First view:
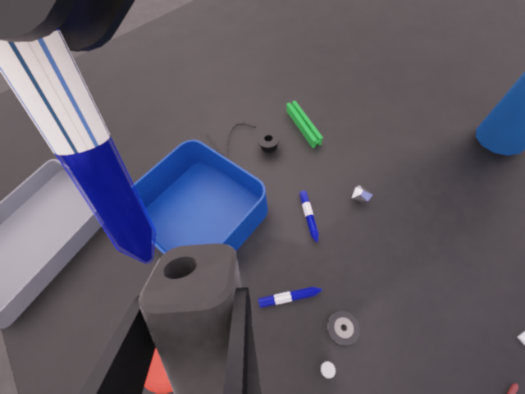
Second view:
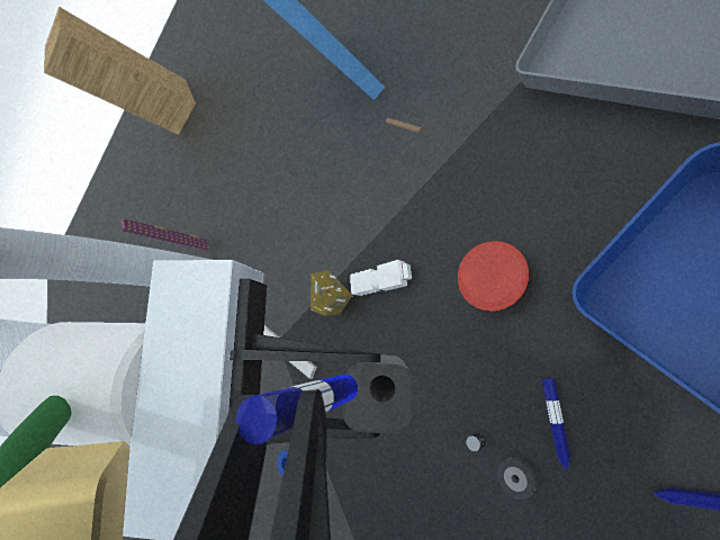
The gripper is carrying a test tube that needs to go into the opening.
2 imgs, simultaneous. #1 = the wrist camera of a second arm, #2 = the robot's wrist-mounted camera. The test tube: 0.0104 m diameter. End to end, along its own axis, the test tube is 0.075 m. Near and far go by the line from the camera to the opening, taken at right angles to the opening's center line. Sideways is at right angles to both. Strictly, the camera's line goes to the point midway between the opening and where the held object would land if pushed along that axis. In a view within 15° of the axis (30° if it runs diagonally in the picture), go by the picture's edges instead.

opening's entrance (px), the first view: (180, 267)
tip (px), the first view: (148, 260)
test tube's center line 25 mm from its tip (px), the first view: (109, 190)
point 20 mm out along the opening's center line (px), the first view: (166, 218)
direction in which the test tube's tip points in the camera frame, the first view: [0.10, 0.79, 0.61]
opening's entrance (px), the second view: (382, 388)
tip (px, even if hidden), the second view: (352, 385)
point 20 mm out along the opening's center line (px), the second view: (381, 395)
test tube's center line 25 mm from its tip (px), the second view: (331, 392)
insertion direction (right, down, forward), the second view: [0.07, 0.18, 0.98]
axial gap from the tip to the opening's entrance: 14 mm
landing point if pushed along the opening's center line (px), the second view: (354, 381)
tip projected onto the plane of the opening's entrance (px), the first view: (160, 295)
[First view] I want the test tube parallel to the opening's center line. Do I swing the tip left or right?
left
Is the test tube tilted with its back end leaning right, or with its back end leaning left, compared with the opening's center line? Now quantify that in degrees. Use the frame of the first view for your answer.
left, 6°
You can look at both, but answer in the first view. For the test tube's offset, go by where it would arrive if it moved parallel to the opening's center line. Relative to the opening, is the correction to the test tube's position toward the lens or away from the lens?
Away from the lens
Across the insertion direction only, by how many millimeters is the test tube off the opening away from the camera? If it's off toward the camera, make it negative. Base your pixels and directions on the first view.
-10 mm
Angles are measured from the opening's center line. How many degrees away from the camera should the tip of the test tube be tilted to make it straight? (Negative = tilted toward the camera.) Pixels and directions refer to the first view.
-10°
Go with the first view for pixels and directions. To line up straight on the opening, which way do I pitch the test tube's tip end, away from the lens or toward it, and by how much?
Toward the lens, 10°
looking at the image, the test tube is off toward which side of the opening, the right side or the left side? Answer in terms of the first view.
the left side
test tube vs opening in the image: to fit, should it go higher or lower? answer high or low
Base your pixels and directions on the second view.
low
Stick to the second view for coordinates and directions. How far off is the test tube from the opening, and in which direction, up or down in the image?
3 mm up
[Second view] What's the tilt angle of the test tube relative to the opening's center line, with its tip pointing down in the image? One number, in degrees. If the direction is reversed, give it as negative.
+1
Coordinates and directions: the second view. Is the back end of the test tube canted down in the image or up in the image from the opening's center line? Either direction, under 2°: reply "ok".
ok
